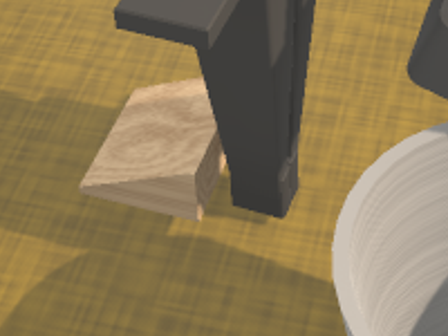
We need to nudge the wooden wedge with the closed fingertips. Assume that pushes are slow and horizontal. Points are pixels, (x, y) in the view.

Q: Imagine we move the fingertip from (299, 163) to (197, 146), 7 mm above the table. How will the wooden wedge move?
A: It slides along with almost no turn.

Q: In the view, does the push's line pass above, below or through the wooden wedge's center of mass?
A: Through it

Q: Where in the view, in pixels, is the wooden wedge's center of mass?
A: (178, 142)

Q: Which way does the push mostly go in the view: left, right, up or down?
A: left
